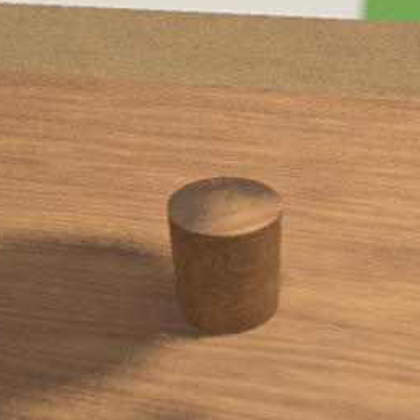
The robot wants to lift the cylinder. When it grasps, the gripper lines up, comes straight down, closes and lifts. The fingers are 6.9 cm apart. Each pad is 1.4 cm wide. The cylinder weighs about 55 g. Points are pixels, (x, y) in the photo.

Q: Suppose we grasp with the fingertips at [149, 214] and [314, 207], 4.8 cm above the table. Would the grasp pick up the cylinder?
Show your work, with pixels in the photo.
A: Way in: clear.
The fingers overlap it by 0.3 cm from their tips.
Width at the pads: 4.7 cm
Once gripped, the pads press on it head-on.
Weight: about 55 g
Center of mass: [226, 254], 0.1 cm horizontally from the middle of where it's gripped
The pads can hold that.
Answer: Yes.
